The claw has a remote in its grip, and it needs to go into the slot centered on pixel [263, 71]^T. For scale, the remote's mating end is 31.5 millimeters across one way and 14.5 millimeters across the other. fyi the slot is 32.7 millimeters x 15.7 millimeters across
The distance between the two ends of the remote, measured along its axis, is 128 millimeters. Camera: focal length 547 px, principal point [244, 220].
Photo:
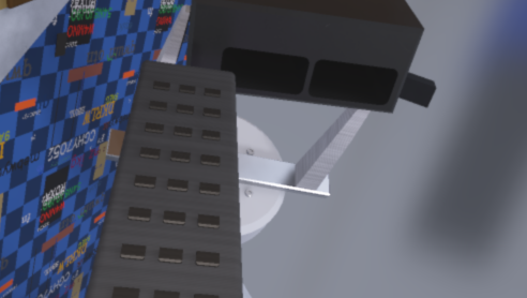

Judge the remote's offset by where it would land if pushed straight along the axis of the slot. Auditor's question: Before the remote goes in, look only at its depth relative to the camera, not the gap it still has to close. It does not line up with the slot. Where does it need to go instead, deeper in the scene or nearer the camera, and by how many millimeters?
Deeper in the scene, 5.3 mm
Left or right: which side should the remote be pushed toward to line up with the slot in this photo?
right
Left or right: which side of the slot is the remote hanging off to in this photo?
left
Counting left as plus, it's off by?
27.5 mm
